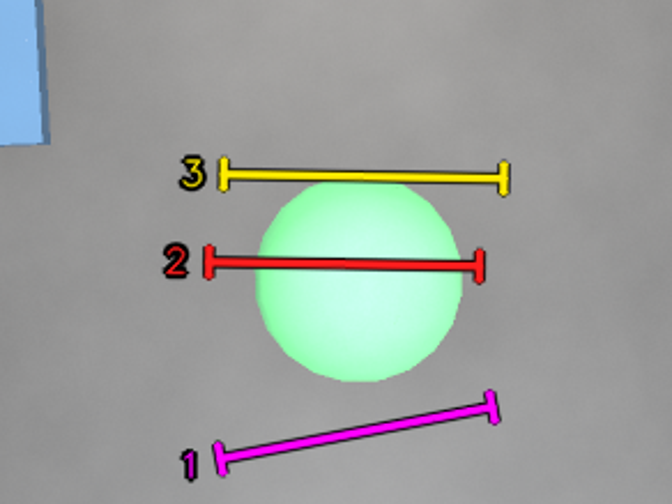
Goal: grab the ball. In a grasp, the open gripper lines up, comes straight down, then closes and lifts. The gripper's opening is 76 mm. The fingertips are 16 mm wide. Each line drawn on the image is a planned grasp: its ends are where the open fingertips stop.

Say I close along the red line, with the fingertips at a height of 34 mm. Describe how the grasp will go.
It's held firmly, and lifts cleanly.
